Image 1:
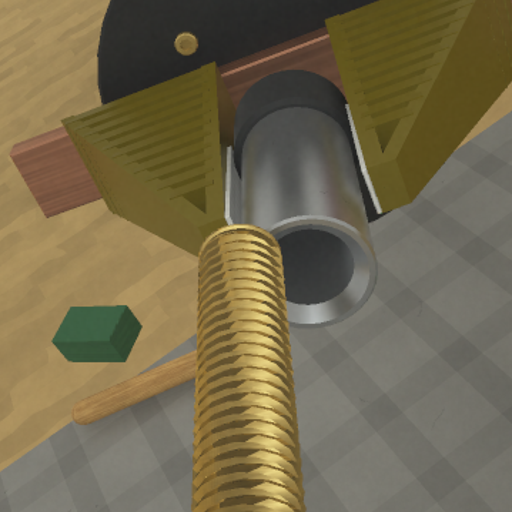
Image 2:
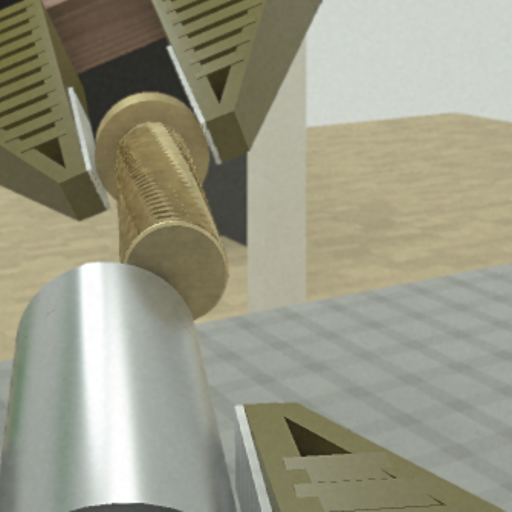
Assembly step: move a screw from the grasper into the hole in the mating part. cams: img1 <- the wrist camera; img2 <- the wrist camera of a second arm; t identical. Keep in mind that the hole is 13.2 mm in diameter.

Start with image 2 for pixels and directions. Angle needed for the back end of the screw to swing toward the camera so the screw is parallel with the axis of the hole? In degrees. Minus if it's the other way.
+7
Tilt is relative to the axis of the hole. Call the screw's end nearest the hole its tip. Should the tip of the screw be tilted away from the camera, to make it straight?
Yes
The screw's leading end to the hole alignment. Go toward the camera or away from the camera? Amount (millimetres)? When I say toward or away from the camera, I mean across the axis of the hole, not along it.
6.8 mm away
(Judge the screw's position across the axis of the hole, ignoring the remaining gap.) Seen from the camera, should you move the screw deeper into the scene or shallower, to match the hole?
Deeper
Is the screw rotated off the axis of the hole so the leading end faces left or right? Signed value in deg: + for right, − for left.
-1
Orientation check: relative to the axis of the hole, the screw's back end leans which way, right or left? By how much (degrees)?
1 degree right
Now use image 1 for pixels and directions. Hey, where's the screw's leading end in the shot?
(240, 254)
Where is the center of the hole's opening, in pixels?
(309, 275)
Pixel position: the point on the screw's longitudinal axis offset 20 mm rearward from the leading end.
(243, 357)
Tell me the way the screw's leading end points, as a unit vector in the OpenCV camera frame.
[-0.02, -0.59, 0.81]
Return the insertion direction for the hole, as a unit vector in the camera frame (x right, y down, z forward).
[0.00, -0.50, 0.87]
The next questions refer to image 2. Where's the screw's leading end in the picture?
(175, 274)
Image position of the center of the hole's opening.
(106, 344)
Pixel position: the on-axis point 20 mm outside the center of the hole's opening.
(102, 261)
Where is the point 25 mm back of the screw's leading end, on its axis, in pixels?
(161, 206)
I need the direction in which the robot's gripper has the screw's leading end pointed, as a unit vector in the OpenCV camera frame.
[0.01, 0.13, -0.99]
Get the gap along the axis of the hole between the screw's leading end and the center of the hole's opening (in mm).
0.8
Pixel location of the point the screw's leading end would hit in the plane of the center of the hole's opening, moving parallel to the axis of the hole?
(176, 277)
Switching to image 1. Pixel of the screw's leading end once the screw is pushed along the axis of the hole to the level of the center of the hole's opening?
(240, 251)
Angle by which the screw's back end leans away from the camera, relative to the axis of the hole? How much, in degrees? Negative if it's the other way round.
+7
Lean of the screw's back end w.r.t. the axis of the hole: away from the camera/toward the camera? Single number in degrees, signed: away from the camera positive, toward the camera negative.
+7
